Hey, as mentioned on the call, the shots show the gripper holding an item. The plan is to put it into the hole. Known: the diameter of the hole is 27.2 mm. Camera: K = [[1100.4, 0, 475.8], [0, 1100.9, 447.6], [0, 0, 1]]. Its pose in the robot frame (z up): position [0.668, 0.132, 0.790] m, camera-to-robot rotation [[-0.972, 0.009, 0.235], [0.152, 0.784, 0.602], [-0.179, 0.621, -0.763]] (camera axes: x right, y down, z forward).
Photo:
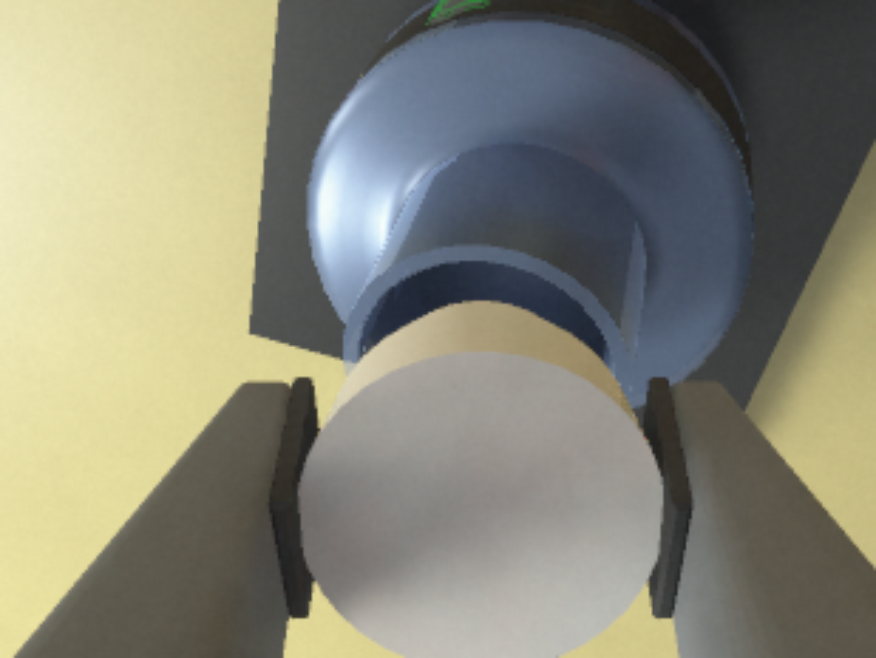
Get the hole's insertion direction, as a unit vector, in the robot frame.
[0.00, 0.00, -1.00]
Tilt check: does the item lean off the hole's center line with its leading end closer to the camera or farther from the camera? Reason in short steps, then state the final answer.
If it were straight, the item would be seen about 38° from end-on
It's seen about 24° from end-on
Its back end leans 38 - 24 = 14° closer to the camera, so its leading end points farther from the camera
=> Farther
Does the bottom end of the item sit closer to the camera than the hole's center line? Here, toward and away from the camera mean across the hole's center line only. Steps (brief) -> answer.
Leading end at (480, 401), hole at (484, 376)
Gap along the axis ≈ 10.2 mm
Pushed straight in, it lands at (498, 342)
Its miss has a component of 36.2 px closer to the camera
Scale that way ≈ 7.89 px/mm
Offset = 36.2 / 7.89 = 4.6 mm
=> Yes
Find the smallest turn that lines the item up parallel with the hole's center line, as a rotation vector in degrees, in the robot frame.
[-11, 12, 0]
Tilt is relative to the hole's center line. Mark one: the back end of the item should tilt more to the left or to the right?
left
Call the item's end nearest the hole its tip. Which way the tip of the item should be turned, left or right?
It should be turned to the right.
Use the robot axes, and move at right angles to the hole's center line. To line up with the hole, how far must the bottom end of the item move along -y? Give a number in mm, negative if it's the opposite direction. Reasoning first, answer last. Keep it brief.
Move right ≈ -0.4 mm, along [-0.93, 0.38, 0.00]
Move farther from the camera ≈ 4.6 mm, along [0.38, 0.93, 0.00]
y: -0.4 × 0.38 + 4.6 × 0.93 = 4.1 mm
=> -4.1
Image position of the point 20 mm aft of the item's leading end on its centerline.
(480, 505)
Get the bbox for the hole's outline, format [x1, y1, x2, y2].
[358, 261, 613, 475]
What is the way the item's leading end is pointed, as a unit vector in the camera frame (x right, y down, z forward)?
[0.00, -0.45, 0.90]
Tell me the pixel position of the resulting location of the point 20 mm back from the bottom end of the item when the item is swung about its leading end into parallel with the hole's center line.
(437, 547)
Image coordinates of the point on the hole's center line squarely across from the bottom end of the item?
(466, 436)
